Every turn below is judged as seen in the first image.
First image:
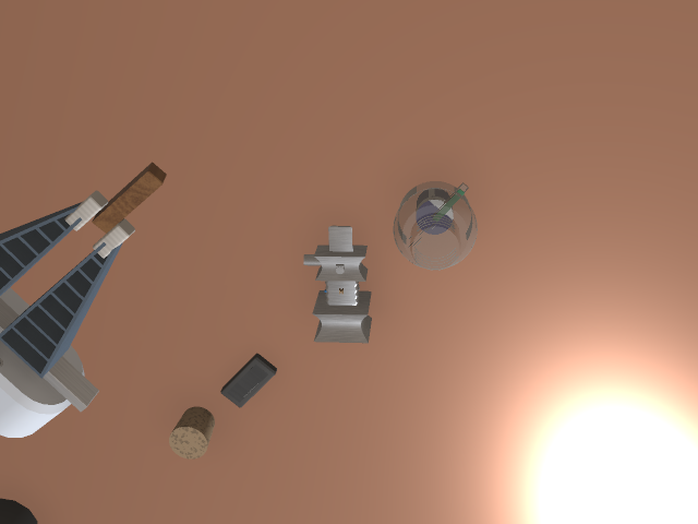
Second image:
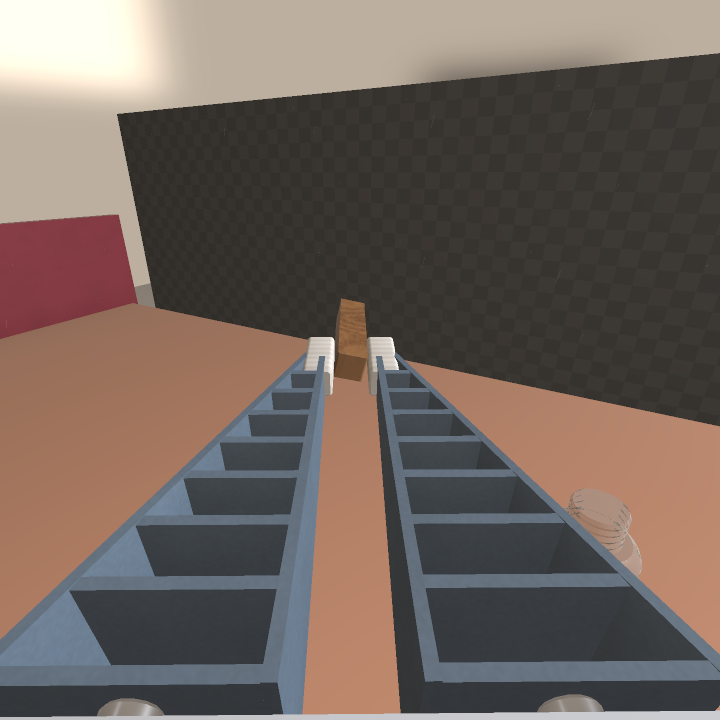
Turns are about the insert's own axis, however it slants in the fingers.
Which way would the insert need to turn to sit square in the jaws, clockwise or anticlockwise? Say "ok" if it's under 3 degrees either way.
clockwise
